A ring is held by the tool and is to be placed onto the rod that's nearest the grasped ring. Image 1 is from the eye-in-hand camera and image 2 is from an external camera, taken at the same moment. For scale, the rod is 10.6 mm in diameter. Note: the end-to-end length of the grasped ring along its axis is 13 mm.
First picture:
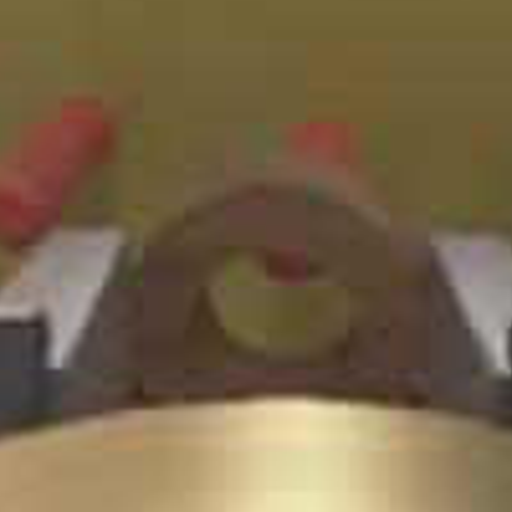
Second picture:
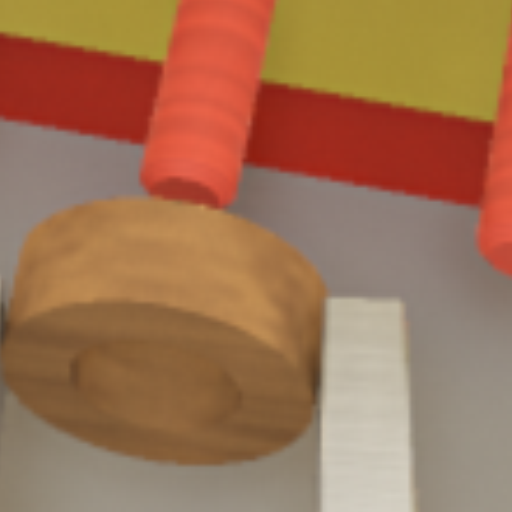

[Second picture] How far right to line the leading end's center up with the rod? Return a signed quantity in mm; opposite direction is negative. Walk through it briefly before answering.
Leading end at (173, 282), rod at (184, 196)
Gap along the axis ≈ 10.1 mm
Pushed straight on, it lands at (190, 202)
Its miss has a component of 7.0 px right
Scale that way ≈ 9.35 px/mm
Offset = 7.0 / 9.35 = 0.7 mm
So: -0.7

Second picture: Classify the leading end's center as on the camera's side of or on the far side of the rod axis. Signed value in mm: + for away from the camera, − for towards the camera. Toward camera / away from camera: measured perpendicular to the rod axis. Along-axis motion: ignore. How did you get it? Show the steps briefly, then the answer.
The second picture: leading end at (173, 282), rod at (184, 196)
The first picture: leading end at (284, 286), rod at (290, 247)
Let g be the gap along the axis, d the offset away from the second picture's camera, and s the offset to the right in the second picture
s ≈ 0.7 mm
In the second picture it looks 9.1 mm out along the axis: 0.85 g + 0.52 d = 9.1
In the first picture it looks 4.6 mm out along the axis: 0.37 g + 0.91 d - 0.16 s = 4.6
Solving: g = 10.0 mm, d = 1.1 mm
So: 1.1

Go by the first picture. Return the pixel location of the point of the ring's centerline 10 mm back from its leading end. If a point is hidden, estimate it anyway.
(276, 320)

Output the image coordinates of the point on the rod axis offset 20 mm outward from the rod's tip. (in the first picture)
(268, 311)

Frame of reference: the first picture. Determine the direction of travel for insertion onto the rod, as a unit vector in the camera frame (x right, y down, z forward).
[0.11, -0.26, 0.96]

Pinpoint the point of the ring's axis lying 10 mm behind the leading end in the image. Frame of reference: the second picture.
(159, 363)

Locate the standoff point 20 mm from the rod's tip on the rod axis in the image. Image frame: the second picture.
(150, 356)

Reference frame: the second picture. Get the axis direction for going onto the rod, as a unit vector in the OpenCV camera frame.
[0.25, -0.79, 0.56]

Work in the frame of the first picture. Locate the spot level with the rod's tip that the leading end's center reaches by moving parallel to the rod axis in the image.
(295, 255)
